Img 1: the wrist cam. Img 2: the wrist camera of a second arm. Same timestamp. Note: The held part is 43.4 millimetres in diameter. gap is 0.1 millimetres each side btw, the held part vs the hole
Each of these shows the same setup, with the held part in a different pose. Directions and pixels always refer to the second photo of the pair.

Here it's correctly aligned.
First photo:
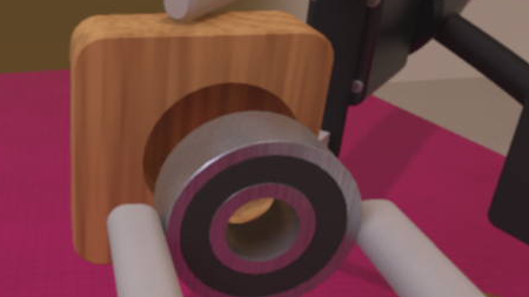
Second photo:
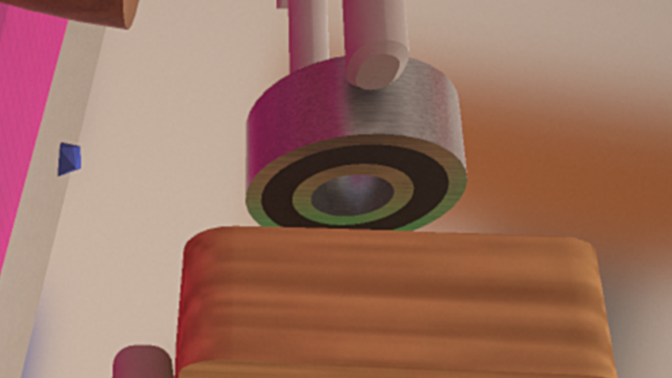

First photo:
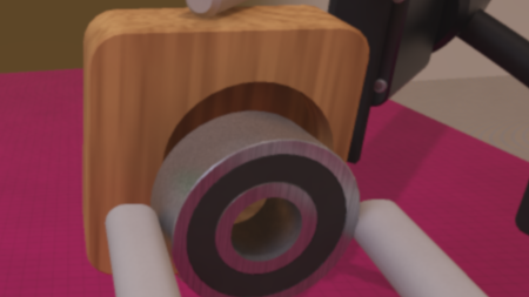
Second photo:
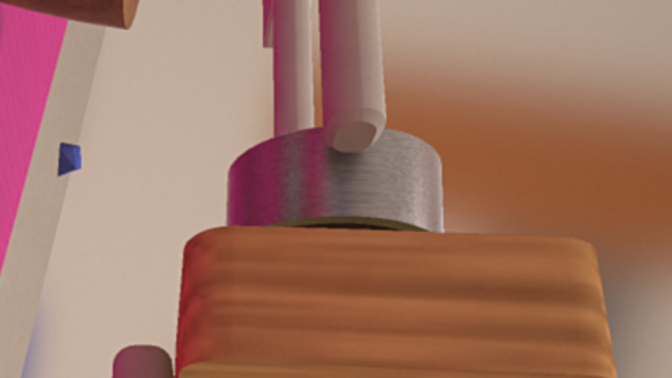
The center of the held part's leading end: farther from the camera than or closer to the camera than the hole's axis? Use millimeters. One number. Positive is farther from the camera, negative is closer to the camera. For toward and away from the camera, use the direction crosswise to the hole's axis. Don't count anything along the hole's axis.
4
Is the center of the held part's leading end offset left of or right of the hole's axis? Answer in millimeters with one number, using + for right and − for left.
-5
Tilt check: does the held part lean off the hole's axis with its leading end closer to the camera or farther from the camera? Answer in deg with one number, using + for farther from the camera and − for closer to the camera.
7
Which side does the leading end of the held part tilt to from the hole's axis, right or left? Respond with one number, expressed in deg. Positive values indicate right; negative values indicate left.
-2
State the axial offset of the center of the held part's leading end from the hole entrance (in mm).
10
